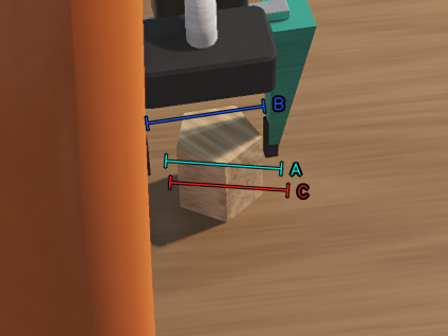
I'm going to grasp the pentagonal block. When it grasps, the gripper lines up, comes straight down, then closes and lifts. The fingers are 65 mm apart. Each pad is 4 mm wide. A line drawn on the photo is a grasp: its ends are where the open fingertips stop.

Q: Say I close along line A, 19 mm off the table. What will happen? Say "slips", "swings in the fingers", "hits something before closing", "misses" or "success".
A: success
